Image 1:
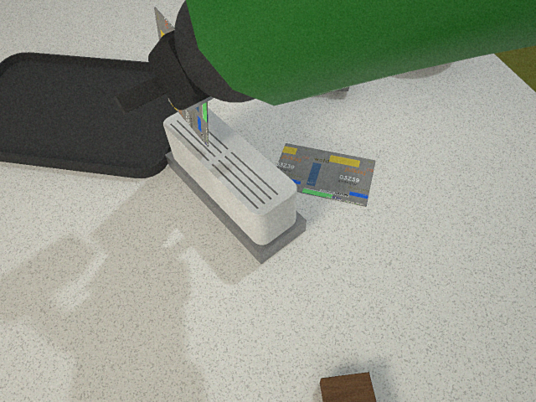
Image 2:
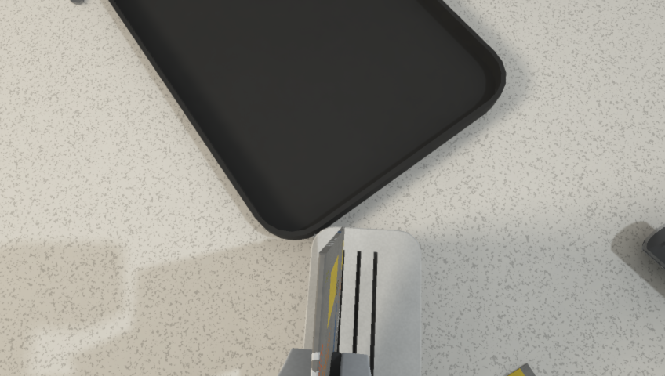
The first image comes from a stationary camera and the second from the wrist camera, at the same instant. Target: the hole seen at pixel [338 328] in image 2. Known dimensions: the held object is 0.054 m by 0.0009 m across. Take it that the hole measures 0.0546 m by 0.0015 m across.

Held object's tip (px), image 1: (188, 123)
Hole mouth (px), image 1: (195, 137)
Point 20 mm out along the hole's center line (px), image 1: (190, 118)
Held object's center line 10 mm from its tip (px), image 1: (187, 115)
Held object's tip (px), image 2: (338, 310)
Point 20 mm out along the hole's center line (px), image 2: (335, 332)
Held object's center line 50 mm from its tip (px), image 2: (327, 370)
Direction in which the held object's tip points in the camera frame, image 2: [0.06, 0.08, 1.00]
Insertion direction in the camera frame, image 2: [0.05, 0.30, 0.95]
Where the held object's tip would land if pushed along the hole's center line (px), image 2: (339, 309)
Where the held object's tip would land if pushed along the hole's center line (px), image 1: (190, 133)

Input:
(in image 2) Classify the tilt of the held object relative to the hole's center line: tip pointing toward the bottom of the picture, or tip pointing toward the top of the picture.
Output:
Up

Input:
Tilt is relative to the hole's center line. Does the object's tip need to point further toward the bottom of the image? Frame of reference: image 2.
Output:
Yes

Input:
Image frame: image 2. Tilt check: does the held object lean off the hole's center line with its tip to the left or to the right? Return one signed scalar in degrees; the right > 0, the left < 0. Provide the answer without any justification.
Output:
1

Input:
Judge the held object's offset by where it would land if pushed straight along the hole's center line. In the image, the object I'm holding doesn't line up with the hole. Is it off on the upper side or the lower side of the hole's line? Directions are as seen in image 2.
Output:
upper

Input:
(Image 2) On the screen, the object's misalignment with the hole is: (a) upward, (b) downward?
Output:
(a) upward

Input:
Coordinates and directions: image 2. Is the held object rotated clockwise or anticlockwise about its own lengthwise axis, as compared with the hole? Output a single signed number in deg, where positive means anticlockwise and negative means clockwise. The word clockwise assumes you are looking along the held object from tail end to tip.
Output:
-1

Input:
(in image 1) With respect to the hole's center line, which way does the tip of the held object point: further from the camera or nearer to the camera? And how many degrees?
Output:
Further, 12 deg

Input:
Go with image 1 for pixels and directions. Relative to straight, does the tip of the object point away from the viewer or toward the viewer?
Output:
away
